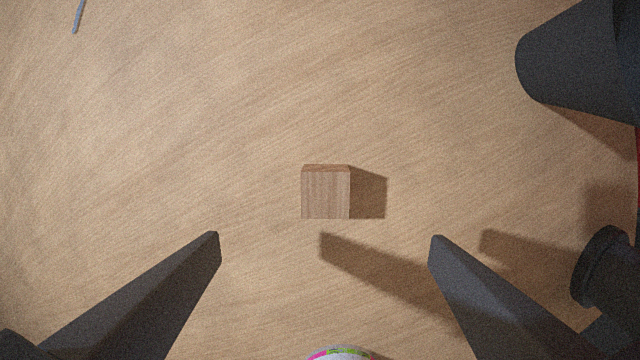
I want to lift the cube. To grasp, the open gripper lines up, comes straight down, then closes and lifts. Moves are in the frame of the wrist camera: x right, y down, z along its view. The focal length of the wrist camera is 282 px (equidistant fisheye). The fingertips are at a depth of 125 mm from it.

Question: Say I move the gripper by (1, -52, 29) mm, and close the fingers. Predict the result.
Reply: The fingers miss it, and close on air.

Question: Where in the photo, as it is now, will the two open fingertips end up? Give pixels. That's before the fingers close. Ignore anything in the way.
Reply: (238, 144) and (412, 147)

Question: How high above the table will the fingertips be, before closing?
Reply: 13 mm

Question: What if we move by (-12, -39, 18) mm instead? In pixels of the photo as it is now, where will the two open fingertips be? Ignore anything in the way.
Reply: (209, 166) and (397, 169)

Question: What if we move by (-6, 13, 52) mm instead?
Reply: (239, 247) and (390, 251)

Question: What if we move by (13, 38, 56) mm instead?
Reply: (270, 282) and (413, 282)

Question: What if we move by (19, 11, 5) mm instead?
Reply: (262, 267) and (458, 265)

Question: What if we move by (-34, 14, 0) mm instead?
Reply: (163, 269) and (358, 283)

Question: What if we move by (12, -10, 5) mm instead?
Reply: (246, 224) and (447, 225)

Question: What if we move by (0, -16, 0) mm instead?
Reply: (219, 213) and (430, 217)
